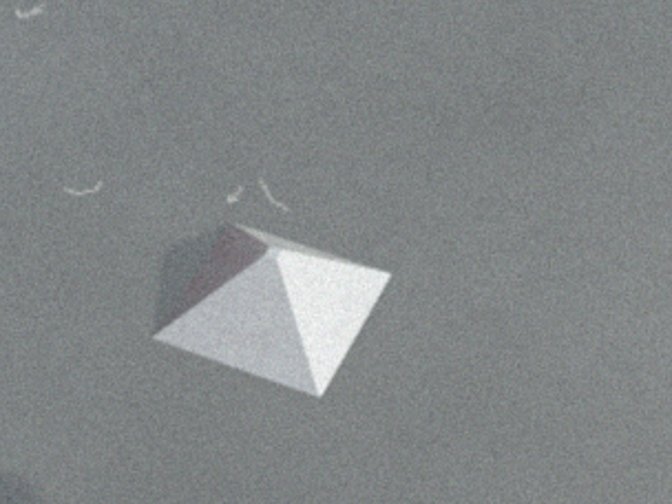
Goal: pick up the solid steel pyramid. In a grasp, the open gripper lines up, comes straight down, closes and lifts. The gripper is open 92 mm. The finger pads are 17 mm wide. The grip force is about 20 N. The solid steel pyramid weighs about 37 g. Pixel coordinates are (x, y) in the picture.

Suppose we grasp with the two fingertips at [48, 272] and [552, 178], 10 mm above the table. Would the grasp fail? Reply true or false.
true
